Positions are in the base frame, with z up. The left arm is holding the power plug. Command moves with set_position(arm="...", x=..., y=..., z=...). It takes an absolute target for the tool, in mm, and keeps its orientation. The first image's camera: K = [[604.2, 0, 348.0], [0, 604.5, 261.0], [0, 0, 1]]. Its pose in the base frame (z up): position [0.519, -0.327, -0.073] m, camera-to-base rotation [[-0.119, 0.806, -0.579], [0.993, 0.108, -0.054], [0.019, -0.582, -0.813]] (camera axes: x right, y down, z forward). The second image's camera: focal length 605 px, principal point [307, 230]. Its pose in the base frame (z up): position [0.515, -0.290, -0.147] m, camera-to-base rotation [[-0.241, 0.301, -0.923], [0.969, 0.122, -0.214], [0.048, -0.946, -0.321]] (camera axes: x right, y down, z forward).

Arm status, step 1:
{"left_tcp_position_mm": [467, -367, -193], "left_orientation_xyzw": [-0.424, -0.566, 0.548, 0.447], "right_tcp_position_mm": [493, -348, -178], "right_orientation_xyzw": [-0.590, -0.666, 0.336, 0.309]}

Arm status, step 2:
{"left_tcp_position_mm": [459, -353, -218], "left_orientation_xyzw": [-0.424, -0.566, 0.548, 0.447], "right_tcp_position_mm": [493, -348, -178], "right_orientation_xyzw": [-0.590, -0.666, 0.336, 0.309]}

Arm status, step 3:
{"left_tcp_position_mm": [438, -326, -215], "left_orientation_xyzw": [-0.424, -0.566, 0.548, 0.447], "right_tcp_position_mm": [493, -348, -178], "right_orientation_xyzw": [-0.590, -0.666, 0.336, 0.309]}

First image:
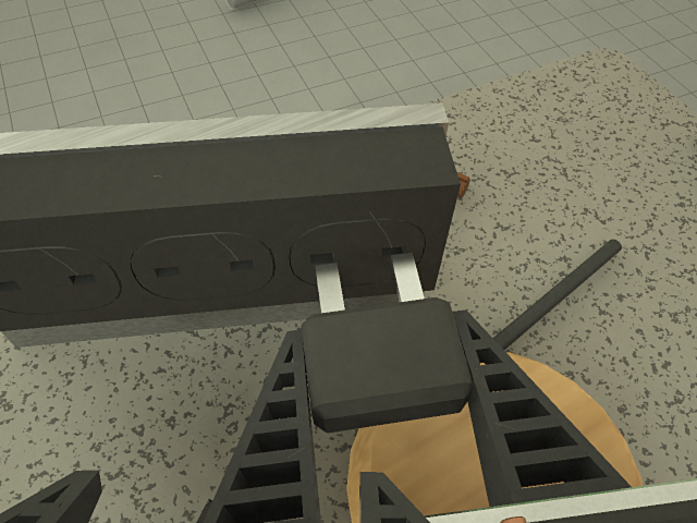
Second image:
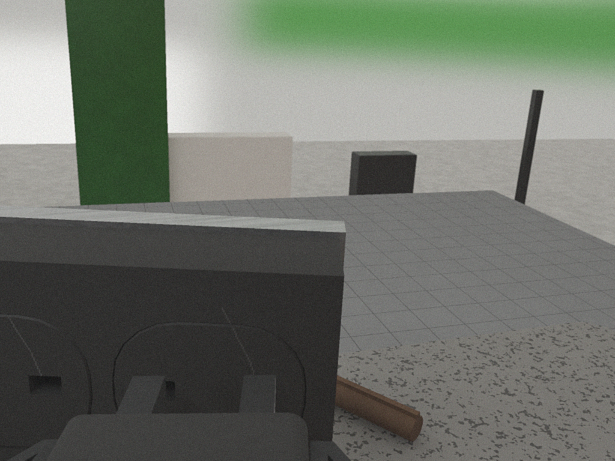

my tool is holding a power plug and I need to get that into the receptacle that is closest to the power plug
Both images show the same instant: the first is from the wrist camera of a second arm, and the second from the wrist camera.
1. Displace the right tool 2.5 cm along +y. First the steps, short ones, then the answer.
Now at [493, -348, -178]
Move by [0, 25, 0]
x: 493 + 0 = 493
y: -348 + 25 = -323
z: -178 + 0 = -178
Answer: set_position(arm="right", x=493, y=-323, z=-178)

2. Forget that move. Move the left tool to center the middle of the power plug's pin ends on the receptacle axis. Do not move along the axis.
set_position(arm="left", x=438, y=-326, z=-223)
